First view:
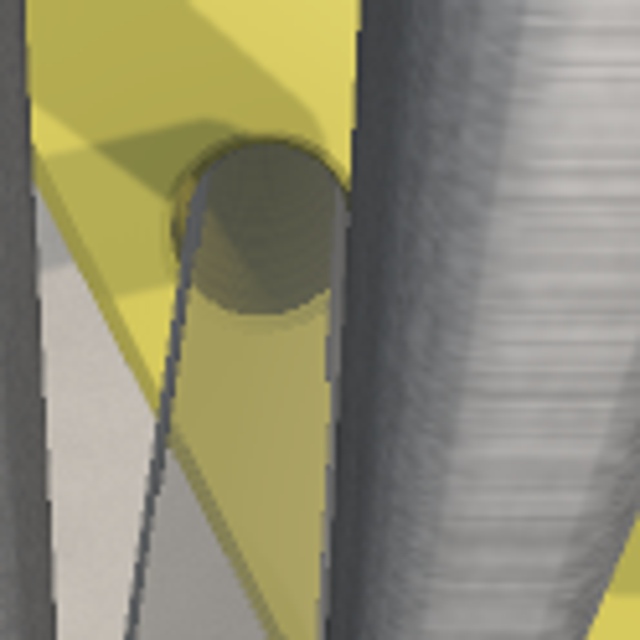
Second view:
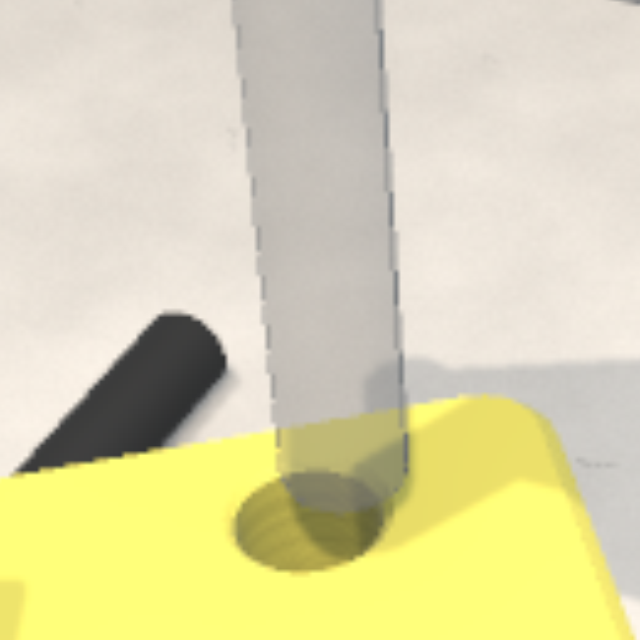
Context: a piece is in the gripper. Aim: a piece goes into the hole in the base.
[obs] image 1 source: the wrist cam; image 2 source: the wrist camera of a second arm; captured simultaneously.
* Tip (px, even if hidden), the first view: [268, 217]
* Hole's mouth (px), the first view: [262, 235]
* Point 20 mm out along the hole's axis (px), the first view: [269, 409]
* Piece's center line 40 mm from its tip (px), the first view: [227, 618]
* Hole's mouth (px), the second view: [308, 513]
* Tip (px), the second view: [344, 476]
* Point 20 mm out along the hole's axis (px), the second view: [283, 304]
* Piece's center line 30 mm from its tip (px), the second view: [316, 124]
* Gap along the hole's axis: 4 mm
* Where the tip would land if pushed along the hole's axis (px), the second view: [349, 519]
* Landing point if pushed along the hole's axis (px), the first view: [266, 183]
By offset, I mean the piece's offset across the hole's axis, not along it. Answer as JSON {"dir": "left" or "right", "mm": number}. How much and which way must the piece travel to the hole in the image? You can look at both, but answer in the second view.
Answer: {"dir": "left", "mm": 3}
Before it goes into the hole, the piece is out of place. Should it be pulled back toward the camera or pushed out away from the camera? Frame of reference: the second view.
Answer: Pushed out
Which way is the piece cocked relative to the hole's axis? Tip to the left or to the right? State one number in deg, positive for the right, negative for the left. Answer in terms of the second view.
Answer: -1
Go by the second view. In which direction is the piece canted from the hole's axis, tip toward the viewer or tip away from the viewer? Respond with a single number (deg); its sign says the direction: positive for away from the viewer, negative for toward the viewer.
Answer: -4
